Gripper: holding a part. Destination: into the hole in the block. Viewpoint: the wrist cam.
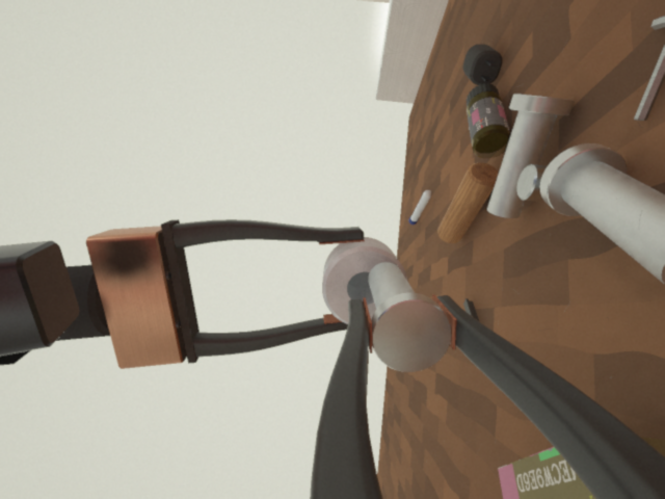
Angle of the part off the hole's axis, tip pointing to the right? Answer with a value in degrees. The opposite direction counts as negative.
0
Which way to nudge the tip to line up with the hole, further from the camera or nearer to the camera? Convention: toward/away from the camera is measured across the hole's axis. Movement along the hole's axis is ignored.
Further
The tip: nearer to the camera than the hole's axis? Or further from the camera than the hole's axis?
Nearer
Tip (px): (385, 278)
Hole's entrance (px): (364, 288)
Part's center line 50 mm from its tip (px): (400, 312)
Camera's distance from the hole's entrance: 21.8 cm
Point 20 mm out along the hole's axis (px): (367, 300)
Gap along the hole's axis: 5.1 mm
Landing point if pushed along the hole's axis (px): (384, 276)
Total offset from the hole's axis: 15.2 mm
